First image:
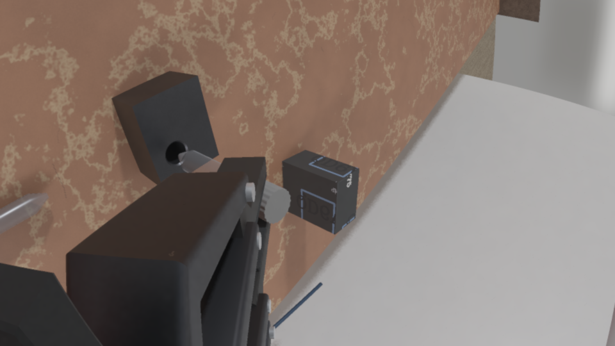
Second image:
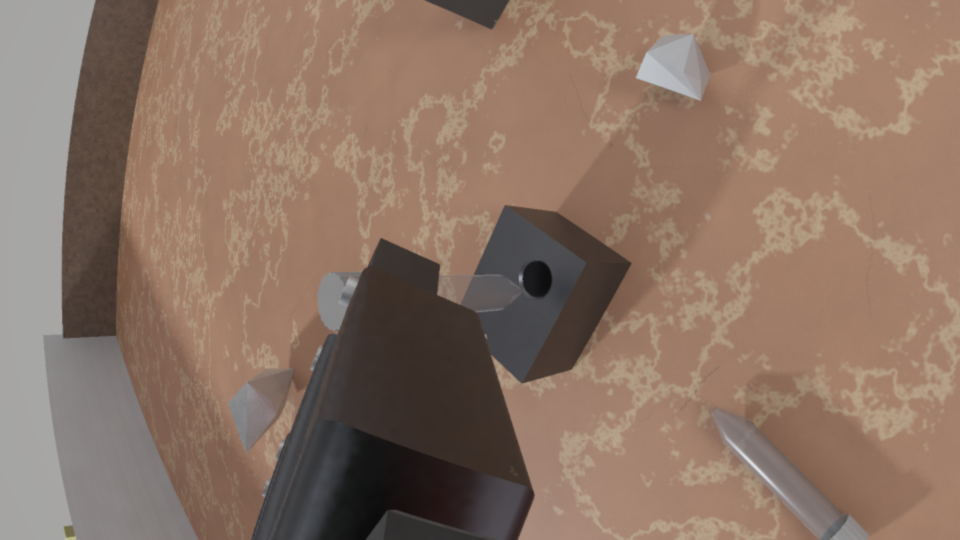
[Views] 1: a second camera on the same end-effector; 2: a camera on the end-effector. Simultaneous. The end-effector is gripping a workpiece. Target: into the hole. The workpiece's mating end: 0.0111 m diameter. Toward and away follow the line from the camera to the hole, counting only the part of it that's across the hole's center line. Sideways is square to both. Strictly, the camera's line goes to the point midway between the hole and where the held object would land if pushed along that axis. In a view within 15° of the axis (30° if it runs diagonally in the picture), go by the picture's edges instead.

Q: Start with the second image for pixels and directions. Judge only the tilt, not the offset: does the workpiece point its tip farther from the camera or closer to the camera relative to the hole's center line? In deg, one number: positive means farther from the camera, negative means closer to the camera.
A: 0.0
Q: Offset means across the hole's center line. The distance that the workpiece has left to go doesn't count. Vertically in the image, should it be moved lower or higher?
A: Higher
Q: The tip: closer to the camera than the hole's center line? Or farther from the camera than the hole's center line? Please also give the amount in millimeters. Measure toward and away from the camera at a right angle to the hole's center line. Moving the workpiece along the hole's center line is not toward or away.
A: 0.3 mm closer
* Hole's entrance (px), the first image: [176, 153]
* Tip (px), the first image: [180, 155]
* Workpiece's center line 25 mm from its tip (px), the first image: [208, 170]
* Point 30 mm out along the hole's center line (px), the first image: [208, 170]
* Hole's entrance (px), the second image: [535, 279]
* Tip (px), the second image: [518, 291]
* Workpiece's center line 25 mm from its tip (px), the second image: [464, 294]
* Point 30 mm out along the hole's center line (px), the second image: [474, 281]
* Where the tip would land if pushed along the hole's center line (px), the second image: [536, 289]
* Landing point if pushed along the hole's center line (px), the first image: [171, 151]
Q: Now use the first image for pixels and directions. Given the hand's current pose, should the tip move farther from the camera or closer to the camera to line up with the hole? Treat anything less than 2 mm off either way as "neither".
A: Farther
